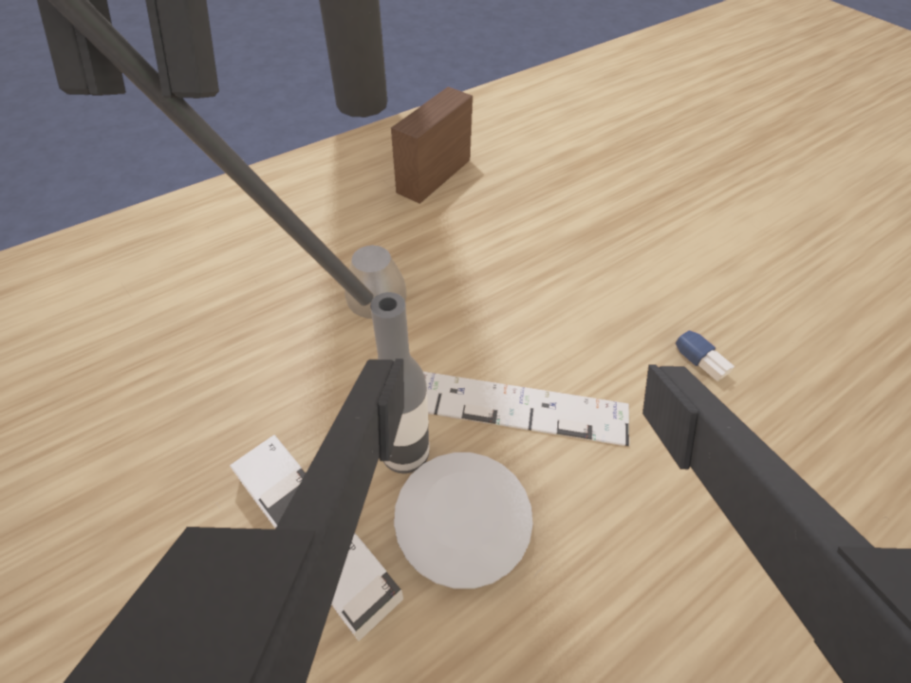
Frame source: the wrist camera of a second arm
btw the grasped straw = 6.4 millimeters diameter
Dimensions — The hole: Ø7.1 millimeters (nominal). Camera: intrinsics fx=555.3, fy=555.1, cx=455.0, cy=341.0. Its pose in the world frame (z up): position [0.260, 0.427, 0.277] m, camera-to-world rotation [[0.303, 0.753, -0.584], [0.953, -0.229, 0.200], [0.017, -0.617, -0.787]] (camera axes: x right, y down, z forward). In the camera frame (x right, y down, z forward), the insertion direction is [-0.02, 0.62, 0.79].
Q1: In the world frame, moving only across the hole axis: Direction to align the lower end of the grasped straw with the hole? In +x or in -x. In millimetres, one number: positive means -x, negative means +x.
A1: -3

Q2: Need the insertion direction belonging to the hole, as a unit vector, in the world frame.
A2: [0.00, 0.00, -1.00]

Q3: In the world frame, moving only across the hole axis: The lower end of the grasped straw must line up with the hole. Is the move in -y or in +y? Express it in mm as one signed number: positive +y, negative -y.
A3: 7

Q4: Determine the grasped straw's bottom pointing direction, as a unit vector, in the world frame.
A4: [0.11, 0.46, -0.88]

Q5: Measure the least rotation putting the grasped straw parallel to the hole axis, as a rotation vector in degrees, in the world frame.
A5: [-28, 6, 0]

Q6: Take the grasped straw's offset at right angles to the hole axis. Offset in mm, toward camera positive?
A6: -2 mm

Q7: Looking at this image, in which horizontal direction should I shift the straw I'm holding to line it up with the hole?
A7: To the right.
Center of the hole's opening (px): (387, 304)
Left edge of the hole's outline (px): (378, 305)
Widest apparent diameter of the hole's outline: 19 px
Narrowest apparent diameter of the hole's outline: 14 px
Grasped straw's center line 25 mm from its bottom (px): (324, 257)
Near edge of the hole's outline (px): (388, 311)
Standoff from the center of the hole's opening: 2 mm
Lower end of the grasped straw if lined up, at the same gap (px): (387, 301)
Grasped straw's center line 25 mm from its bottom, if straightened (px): (358, 249)
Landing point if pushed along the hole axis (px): (367, 302)
